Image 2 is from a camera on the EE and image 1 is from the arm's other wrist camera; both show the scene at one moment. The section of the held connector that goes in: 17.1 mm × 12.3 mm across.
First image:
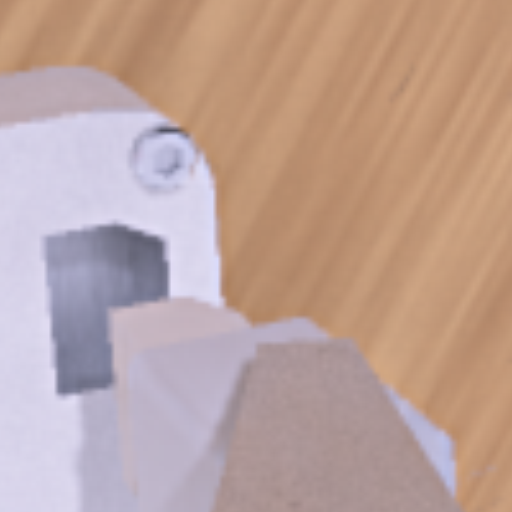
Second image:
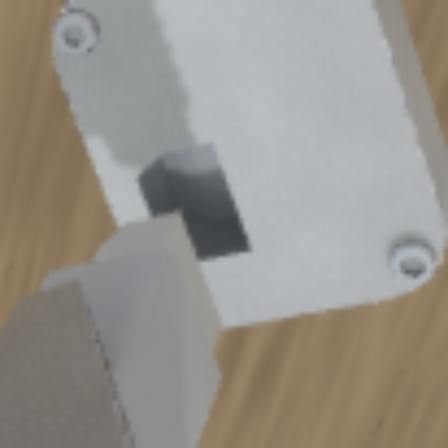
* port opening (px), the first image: (110, 306)
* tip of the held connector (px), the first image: (178, 383)
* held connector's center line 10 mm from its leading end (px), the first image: (217, 424)
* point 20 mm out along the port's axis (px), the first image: (176, 378)
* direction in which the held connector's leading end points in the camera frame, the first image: [-0.35, -0.26, 0.90]
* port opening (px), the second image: (190, 206)
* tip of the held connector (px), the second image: (158, 276)
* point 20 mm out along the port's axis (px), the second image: (158, 273)
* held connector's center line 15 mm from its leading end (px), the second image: (129, 336)
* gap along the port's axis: 21.0 mm
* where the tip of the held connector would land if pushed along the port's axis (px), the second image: (192, 206)
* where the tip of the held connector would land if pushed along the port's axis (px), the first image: (108, 306)
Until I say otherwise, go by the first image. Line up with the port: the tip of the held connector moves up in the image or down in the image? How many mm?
0.0 mm
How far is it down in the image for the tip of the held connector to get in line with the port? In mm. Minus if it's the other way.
0.0
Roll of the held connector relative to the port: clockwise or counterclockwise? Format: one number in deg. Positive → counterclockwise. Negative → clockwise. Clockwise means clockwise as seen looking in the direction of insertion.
0
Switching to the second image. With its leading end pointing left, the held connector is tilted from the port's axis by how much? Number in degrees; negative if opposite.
0
